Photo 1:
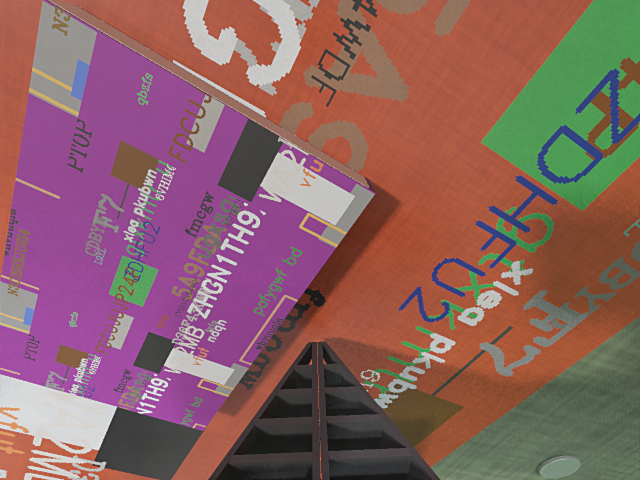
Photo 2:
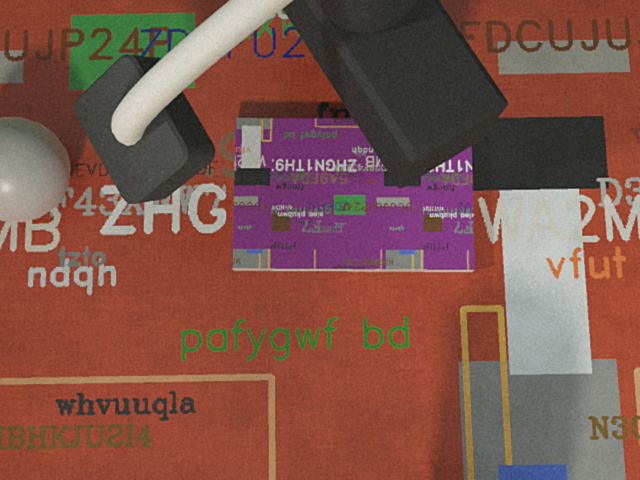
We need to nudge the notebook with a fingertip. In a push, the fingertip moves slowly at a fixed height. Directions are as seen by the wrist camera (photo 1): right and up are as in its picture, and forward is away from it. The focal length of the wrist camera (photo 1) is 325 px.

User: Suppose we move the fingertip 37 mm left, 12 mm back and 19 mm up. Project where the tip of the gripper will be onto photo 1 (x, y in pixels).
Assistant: (216, 308)

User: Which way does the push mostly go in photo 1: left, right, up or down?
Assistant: left

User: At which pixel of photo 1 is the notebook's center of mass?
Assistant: (159, 284)

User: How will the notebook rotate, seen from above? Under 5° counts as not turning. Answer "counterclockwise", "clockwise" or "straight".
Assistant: straight
